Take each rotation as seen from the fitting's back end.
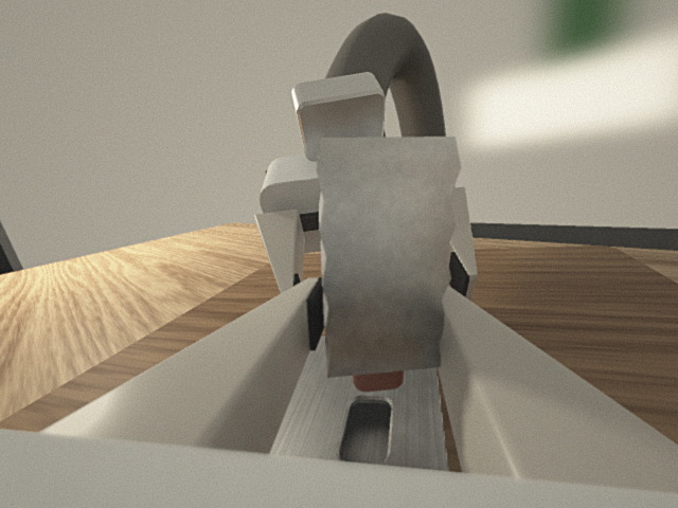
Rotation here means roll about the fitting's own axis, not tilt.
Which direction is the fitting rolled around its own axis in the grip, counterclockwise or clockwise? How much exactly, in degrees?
Counterclockwise, 13°
